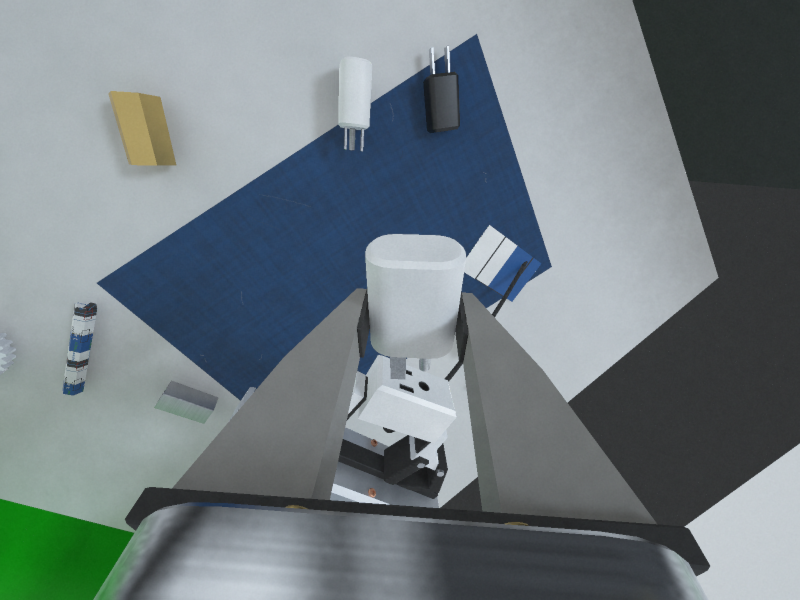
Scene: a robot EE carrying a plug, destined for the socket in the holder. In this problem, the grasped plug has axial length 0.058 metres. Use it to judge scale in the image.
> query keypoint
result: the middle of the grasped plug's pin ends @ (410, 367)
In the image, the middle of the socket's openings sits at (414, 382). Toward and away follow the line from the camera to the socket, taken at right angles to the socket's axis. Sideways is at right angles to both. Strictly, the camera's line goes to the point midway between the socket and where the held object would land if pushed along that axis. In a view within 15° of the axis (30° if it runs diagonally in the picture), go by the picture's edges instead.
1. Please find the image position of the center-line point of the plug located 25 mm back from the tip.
(412, 323)
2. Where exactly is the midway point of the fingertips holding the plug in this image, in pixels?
(413, 303)
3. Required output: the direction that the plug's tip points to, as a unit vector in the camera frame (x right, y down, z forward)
[0.00, 0.81, 0.59]
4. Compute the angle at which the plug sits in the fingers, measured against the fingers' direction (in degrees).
90
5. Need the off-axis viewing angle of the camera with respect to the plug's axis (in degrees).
42
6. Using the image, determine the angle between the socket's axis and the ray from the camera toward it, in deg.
54
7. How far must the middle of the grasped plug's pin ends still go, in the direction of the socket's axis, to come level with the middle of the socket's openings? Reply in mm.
24.5 mm
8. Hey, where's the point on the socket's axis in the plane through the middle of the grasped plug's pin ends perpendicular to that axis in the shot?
(437, 350)
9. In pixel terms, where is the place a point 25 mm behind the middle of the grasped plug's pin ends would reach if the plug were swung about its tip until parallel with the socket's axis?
(440, 324)
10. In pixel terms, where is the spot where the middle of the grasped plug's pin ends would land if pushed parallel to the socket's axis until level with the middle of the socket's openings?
(385, 403)
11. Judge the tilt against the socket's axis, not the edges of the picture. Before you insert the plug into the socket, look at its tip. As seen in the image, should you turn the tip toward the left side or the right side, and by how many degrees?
The left side, 21 degrees
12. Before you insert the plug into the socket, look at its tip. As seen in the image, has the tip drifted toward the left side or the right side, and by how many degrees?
The right side, 21 degrees
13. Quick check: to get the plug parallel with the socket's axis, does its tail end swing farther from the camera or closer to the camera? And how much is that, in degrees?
20° farther
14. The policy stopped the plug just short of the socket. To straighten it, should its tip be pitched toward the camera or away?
Its tip should be pitched toward the camera.
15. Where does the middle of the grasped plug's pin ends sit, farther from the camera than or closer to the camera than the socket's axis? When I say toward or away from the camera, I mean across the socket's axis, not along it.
Closer
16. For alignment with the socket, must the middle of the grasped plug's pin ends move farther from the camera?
Yes
